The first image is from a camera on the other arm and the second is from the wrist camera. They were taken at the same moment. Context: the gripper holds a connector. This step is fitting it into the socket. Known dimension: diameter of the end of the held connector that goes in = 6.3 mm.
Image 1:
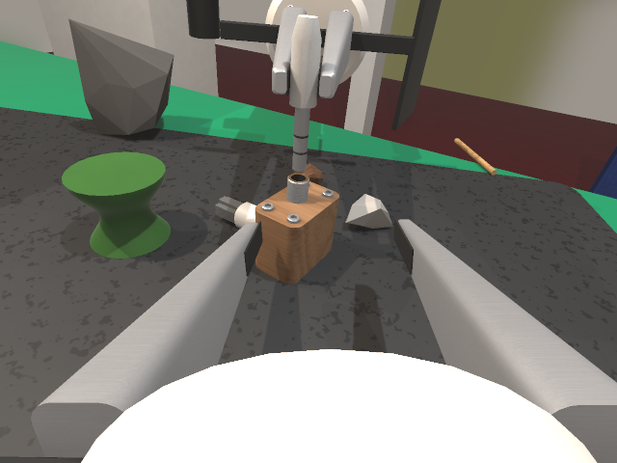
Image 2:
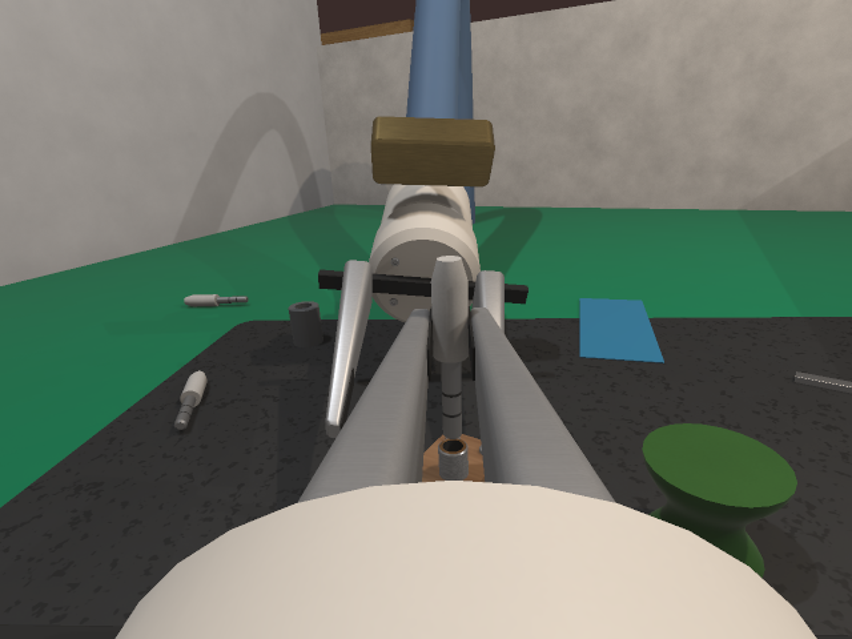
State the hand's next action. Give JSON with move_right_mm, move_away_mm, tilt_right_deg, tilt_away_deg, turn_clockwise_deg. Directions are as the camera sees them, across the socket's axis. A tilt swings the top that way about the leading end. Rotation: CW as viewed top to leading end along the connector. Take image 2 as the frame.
{"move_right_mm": 0.0, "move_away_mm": -0.2, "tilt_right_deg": -1, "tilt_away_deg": 0, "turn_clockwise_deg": 0}

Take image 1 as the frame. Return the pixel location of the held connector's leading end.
x=299, y=170

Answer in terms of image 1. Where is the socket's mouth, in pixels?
x=298, y=177

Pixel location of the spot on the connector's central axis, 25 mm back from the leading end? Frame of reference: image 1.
x=302, y=116

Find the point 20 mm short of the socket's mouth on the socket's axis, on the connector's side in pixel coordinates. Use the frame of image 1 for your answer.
x=301, y=136

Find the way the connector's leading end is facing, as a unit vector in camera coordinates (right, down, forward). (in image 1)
[-0.07, 0.81, 0.59]

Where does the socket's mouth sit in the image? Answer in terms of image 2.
x=452, y=445

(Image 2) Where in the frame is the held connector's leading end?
x=452, y=435

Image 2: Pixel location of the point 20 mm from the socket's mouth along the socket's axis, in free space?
x=450, y=394

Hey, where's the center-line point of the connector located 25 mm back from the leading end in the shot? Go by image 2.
x=451, y=369

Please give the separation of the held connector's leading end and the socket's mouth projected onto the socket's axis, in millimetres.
4.0 mm

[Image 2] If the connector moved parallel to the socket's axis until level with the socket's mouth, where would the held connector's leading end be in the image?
x=452, y=445

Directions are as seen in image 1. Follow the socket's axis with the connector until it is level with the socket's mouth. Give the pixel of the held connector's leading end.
x=298, y=178
